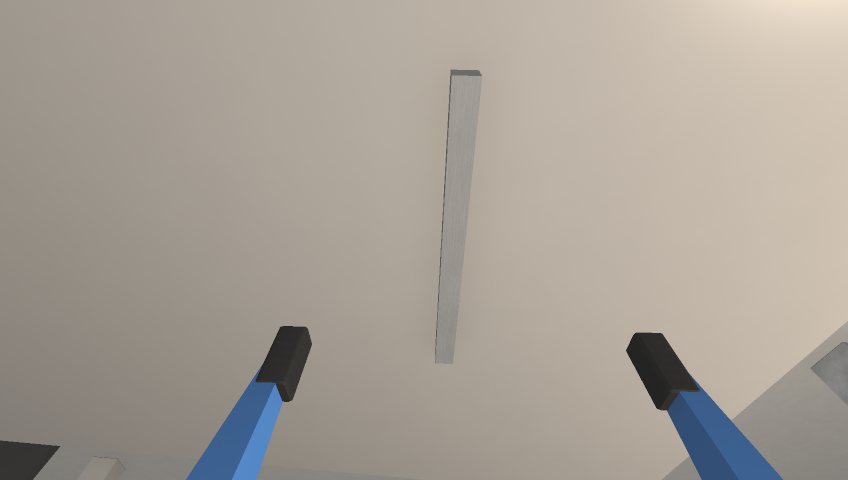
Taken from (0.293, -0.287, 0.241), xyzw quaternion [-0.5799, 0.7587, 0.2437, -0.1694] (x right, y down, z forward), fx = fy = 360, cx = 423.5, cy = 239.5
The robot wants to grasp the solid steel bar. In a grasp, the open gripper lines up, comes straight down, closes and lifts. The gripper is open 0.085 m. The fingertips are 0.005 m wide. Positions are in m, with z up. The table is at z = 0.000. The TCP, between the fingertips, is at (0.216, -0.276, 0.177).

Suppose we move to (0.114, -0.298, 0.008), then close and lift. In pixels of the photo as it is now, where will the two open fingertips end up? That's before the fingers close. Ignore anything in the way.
(453, 249) and (560, 251)

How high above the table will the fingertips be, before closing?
0.008 m

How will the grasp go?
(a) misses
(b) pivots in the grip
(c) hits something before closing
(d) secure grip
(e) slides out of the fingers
c

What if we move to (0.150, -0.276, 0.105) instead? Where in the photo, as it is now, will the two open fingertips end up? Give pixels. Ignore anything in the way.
(403, 311) and (564, 314)

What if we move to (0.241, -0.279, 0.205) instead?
(216, 366) and (733, 377)

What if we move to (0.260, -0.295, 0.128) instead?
(351, 108) and (632, 109)

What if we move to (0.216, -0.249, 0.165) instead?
(242, 319) and (517, 324)
